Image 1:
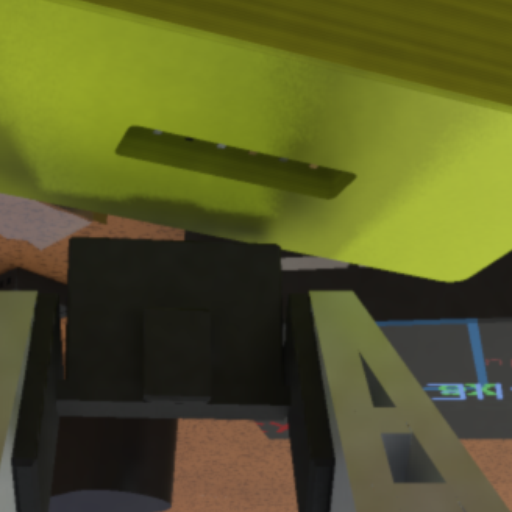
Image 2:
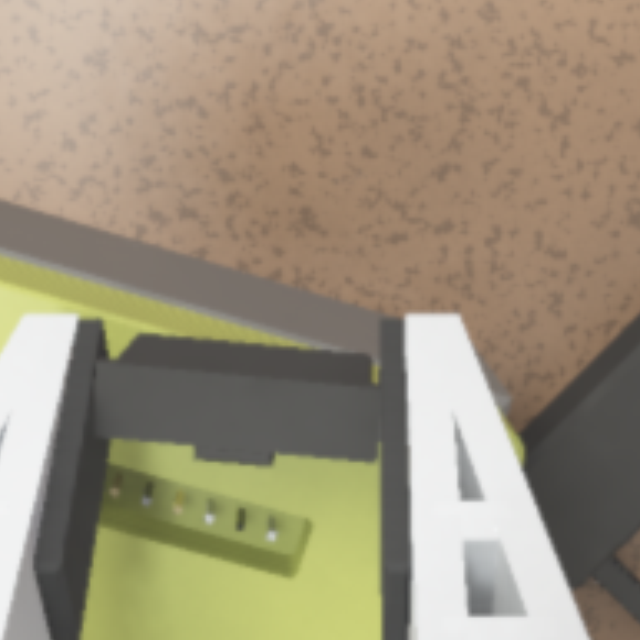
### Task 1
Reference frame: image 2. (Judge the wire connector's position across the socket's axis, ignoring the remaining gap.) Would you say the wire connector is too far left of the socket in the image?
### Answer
No

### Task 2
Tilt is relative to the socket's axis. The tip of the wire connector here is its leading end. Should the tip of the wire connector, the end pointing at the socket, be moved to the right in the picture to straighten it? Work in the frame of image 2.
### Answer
No

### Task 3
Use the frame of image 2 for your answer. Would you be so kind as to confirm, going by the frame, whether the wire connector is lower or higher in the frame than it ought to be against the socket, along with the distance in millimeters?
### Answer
Higher, 14.2 mm

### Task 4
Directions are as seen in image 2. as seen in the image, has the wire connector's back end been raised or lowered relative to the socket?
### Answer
it's been raised.

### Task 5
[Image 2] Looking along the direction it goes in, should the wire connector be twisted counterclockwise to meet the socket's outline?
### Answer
No.

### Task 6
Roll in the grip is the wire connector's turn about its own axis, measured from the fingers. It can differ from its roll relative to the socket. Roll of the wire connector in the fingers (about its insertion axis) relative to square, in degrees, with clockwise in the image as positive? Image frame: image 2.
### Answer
6°

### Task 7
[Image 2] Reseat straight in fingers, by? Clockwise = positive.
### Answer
-6°
